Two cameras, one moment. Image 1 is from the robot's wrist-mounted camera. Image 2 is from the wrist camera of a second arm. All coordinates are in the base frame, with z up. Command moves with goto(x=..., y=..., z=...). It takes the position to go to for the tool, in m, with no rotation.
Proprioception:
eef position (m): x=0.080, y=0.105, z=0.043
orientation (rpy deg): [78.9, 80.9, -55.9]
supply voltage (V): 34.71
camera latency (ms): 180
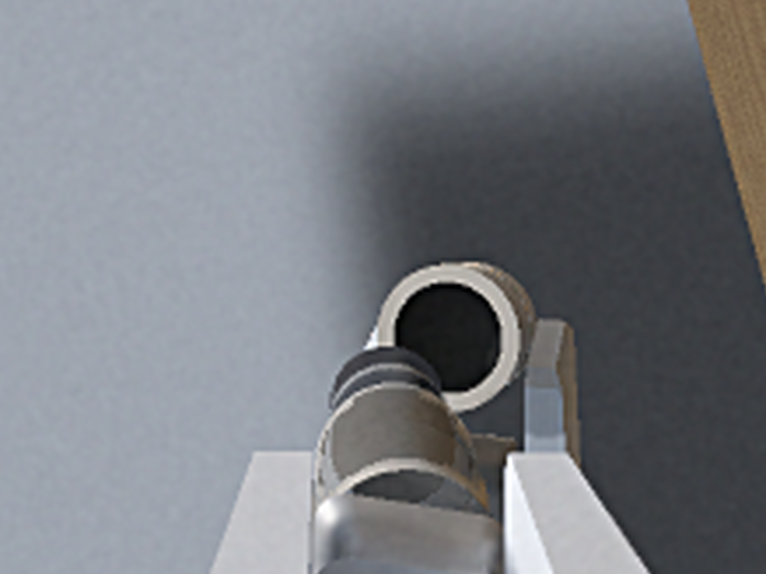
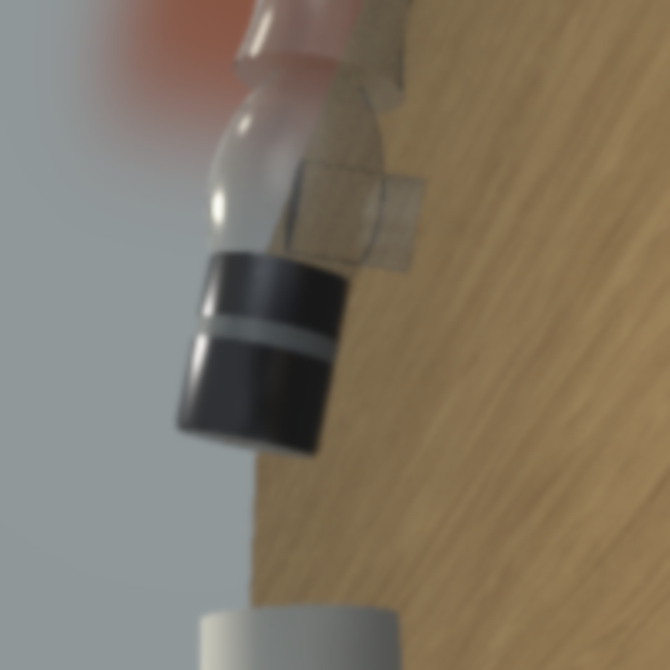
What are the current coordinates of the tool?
x=0.080, y=0.105, z=0.043
